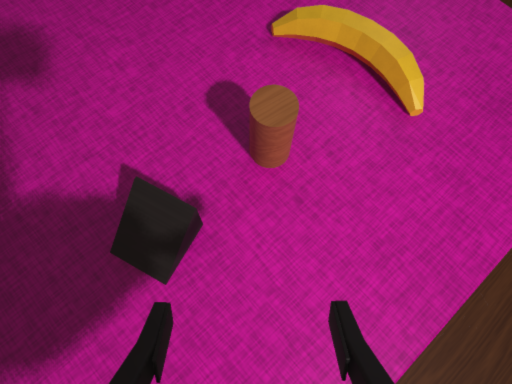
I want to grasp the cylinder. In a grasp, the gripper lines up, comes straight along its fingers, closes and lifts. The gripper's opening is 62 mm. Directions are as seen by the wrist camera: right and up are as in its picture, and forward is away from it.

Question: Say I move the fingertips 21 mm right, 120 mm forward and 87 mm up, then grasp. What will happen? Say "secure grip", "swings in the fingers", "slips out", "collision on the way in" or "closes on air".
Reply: slips out

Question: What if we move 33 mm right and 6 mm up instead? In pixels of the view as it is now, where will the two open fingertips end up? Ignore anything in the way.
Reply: (255, 296) and (412, 295)

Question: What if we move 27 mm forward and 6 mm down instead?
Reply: (185, 305) and (318, 304)
